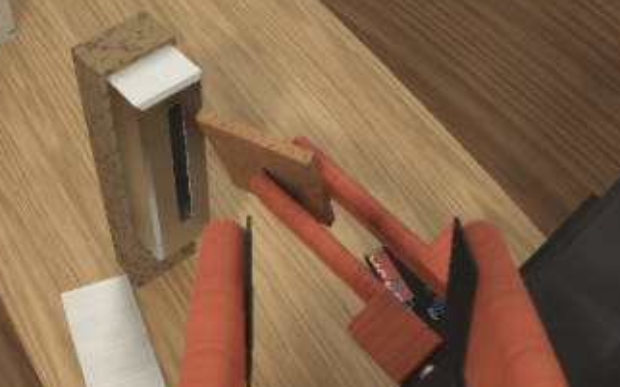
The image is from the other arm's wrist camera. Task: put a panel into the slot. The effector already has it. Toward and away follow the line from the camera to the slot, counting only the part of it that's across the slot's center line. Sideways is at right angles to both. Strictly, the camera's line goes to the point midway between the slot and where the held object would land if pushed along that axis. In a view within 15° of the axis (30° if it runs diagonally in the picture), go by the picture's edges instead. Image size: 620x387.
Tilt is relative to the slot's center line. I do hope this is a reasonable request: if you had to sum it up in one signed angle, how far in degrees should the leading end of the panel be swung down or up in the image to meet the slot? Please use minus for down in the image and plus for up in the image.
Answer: +19°
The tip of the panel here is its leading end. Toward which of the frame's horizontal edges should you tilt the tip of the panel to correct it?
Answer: Toward the top edge
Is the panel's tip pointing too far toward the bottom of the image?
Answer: Yes
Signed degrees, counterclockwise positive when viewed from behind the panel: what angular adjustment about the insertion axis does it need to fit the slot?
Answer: -21
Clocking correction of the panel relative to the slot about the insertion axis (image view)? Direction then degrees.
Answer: CW 21 deg
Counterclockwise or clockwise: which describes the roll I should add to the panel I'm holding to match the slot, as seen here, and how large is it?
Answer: Clockwise, 21°.
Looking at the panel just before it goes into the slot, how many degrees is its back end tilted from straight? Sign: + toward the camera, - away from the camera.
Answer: -8°
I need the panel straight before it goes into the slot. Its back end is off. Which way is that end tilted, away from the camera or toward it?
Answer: Away from the camera.
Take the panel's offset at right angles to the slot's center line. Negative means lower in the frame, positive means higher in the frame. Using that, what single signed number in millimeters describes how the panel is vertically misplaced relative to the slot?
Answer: +14 mm
